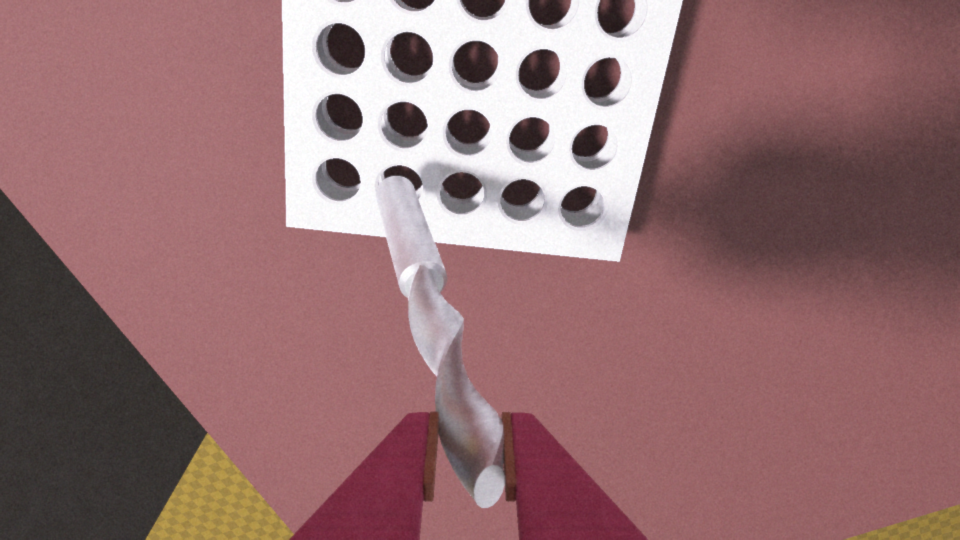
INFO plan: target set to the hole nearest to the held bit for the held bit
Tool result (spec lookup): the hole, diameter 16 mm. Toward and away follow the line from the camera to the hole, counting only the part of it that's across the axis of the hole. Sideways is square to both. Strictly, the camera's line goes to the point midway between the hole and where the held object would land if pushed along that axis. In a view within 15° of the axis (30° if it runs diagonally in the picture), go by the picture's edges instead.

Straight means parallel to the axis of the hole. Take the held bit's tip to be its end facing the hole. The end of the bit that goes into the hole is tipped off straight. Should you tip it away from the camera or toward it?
away
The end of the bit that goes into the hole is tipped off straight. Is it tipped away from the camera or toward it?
toward
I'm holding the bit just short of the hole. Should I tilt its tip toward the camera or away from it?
Away from the camera.
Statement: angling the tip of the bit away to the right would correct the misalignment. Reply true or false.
true
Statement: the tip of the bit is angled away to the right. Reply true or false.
false
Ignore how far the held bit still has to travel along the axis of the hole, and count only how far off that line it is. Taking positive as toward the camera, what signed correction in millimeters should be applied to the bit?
-4.5 mm
